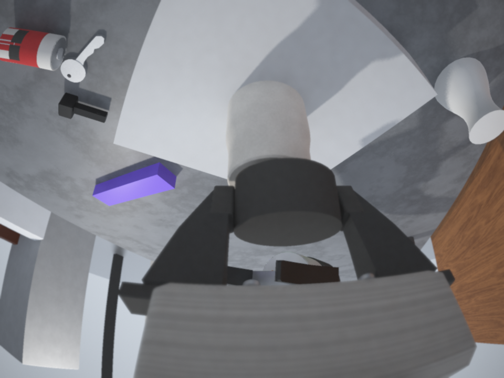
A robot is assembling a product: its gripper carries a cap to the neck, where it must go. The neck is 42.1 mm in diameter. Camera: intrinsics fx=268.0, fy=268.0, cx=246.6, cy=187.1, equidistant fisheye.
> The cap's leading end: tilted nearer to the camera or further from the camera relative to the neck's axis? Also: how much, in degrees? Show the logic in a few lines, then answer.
Leading end at [285, 185]
20 mm back along its center line: [287, 225]
If it were straight, that would be at [288, 224]
The difference has a component of 0.8 px further from the camera
At about 0.85 px/mm, that's 0.8 / 0.85 = 0.9 mm
Its rear end leans asin(0.9 / 20) = 3° that way, so its leading end points nearer to the camera
=> 3° nearer

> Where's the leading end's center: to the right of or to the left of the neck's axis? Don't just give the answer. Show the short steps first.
Leading end at [285, 185], neck at [270, 182]
Gap along the axis ≈ 2.5 mm
Pushed straight on, it lands at [285, 181]
Its miss has a component of 14.5 px to the right
Scale that way ≈ 2.06 px/mm
Offset = 14.5 / 2.06 = 7.0 mm
=> Right
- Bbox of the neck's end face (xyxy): [229, 157, 311, 201]
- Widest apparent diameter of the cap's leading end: 100 px
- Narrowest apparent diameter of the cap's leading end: 48 px
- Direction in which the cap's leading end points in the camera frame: [0.01, -0.88, 0.47]
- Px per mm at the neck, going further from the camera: 1.1
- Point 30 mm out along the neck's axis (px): [273, 241]
